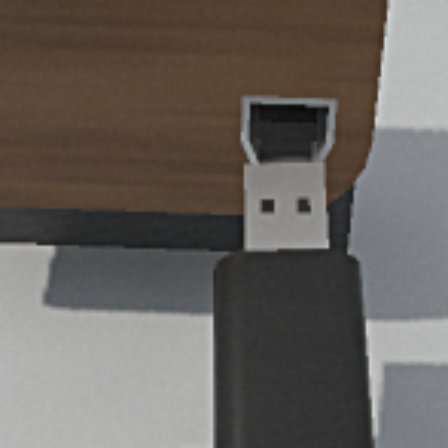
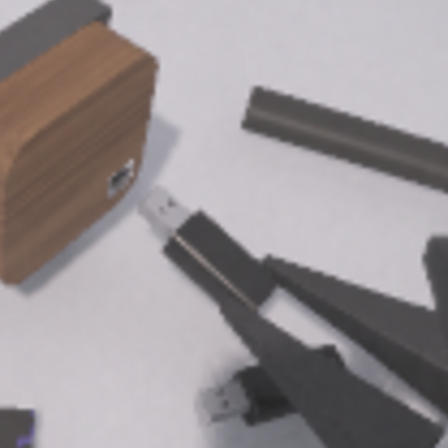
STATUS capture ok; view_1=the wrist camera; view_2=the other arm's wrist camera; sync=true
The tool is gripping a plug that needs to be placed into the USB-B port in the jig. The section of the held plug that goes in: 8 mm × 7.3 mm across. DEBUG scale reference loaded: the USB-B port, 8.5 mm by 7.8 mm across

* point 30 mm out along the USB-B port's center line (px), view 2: (207, 242)
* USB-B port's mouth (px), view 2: (120, 179)
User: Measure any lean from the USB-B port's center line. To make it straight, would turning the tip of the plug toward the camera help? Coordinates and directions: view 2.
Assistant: No
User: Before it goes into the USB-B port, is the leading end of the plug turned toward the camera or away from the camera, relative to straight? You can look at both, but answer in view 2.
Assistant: toward
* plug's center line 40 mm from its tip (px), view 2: (258, 301)
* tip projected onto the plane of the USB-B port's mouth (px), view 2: (119, 179)
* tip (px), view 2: (146, 199)
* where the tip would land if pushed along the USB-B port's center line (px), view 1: (283, 132)
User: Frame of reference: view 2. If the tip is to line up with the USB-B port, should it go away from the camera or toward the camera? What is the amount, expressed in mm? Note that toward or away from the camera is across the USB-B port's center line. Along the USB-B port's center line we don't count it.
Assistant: away, 0.6 mm
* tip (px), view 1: (283, 185)
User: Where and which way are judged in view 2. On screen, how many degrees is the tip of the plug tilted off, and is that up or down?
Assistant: 6°, up
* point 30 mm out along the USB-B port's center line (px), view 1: (287, 321)
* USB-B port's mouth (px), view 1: (287, 135)
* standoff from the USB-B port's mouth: 9.6 mm
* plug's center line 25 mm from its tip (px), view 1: (291, 395)
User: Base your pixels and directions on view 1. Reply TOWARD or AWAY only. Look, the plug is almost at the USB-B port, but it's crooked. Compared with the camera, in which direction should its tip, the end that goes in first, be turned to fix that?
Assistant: AWAY
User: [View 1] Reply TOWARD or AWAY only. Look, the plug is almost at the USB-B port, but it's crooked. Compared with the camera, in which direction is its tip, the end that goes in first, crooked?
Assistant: TOWARD
